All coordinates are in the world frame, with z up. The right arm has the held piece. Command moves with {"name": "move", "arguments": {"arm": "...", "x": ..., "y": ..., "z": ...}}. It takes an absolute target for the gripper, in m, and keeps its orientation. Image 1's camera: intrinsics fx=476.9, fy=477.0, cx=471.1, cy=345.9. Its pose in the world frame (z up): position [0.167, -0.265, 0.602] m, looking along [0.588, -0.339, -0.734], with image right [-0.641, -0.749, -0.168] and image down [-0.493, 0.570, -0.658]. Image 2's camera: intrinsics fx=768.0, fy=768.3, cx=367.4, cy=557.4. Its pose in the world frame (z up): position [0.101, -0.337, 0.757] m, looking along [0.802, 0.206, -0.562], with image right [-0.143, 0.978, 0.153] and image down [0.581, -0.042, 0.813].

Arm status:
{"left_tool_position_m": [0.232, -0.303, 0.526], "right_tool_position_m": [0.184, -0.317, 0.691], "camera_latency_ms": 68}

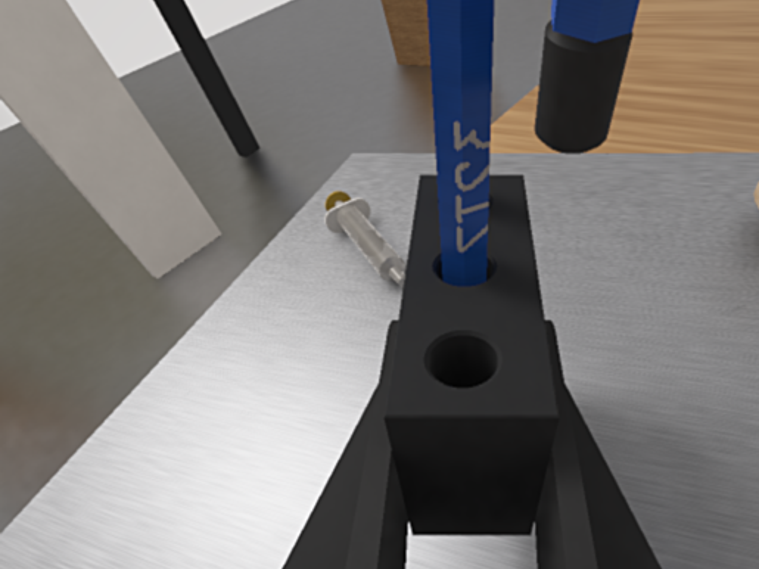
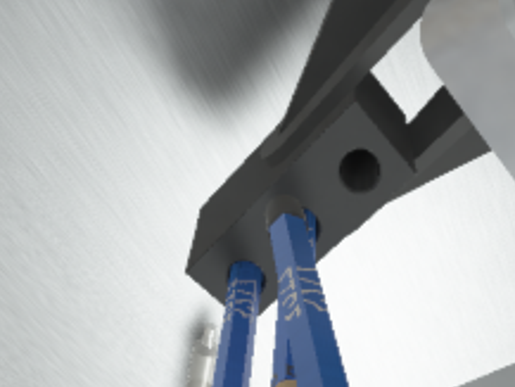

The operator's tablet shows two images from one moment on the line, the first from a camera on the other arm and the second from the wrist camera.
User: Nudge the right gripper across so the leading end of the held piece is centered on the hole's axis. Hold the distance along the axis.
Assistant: {"name": "move", "arguments": {"arm": "right", "x": 0.183, "y": -0.297, "z": 0.694}}
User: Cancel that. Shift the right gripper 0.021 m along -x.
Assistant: {"name": "move", "arguments": {"arm": "right", "x": 0.163, "y": -0.317, "z": 0.691}}
